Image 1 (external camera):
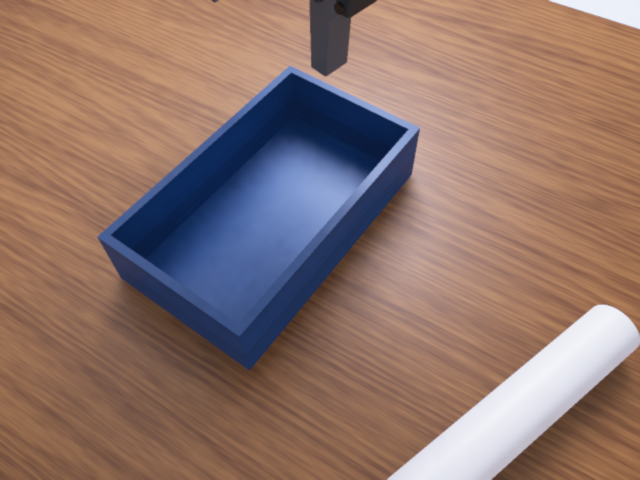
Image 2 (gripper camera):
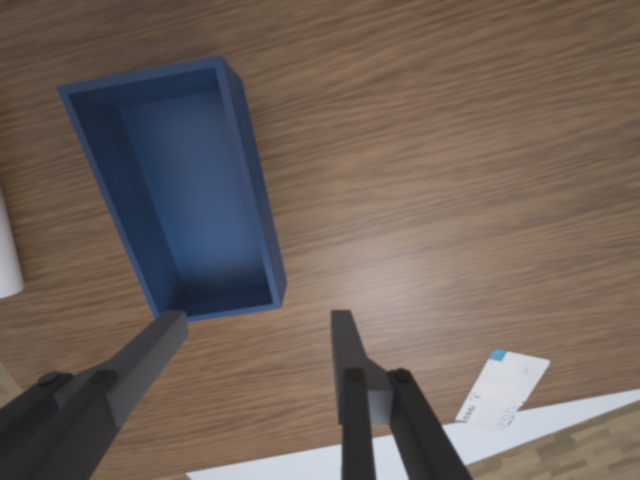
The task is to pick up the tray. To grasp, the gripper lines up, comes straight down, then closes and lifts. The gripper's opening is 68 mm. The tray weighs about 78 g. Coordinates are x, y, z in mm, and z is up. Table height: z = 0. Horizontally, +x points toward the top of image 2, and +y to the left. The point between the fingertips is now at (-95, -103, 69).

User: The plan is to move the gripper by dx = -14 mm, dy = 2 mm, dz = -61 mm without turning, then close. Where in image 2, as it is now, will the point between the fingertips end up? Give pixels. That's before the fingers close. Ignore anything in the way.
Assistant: (276, 287)

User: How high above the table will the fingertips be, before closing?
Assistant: 8 mm

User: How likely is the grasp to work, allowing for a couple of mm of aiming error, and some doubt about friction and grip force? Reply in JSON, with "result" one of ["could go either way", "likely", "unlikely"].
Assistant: {"result": "unlikely"}

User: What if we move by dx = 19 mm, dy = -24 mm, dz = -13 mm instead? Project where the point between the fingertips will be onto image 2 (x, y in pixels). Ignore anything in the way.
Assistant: (310, 273)

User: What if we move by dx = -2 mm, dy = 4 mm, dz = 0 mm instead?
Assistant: (252, 326)

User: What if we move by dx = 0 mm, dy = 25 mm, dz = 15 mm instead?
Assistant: (191, 345)

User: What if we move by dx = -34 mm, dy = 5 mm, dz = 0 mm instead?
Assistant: (255, 378)

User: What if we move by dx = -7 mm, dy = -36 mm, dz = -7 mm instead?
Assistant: (334, 326)

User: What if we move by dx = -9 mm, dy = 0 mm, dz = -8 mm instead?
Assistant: (263, 327)

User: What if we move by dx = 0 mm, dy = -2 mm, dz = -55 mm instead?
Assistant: (279, 273)
